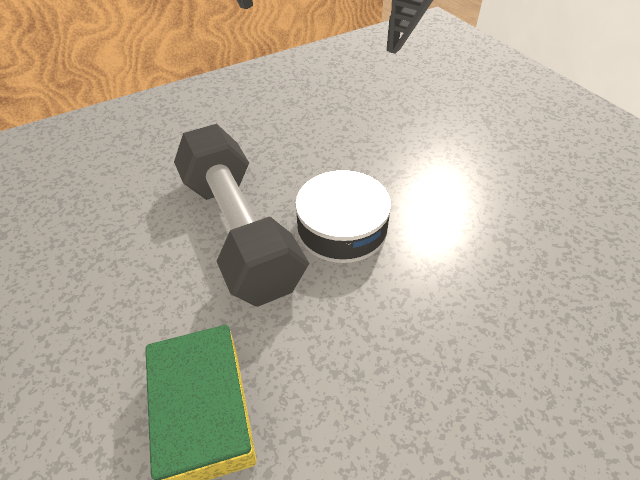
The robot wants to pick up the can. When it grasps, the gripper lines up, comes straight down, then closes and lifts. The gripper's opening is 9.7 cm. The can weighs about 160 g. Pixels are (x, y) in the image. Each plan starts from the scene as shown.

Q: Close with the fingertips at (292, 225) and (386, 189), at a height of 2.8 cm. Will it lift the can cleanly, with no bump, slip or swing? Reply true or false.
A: true

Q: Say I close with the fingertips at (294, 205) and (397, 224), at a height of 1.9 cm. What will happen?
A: It's held firmly, and lifts cleanly.

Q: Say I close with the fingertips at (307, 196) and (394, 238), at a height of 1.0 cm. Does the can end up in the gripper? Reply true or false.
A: true
